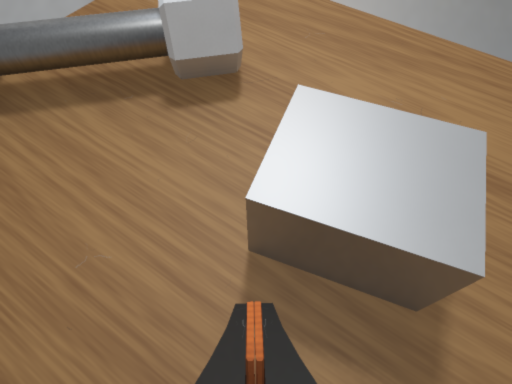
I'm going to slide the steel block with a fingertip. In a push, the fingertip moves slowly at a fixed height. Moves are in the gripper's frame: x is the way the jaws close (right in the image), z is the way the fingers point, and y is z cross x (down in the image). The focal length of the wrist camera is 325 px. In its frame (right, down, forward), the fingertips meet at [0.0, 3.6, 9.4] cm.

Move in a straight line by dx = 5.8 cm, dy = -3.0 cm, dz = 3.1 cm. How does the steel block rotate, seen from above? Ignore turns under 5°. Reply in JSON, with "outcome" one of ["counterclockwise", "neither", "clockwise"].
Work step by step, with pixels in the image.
The push goes from [254, 316] to [412, 188].
In the image, it goes mostly right.
The center of mass is at [356, 196]. Projected to the push's height, it's at [362, 185].
The push's line passes below the center of mass.
Pushing right, below the center of mass, turns it counterclockwise.
Answer: {"outcome": "counterclockwise"}

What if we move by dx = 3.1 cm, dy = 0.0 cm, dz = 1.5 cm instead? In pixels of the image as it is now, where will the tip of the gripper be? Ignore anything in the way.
[346, 287]

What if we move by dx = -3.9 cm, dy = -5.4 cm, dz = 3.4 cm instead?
[141, 125]

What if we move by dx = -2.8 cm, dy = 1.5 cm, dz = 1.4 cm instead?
[173, 331]

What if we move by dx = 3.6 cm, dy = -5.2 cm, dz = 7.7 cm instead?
[326, 124]

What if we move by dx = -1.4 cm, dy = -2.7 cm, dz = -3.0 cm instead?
[177, 286]

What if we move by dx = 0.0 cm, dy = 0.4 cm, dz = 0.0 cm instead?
[254, 329]
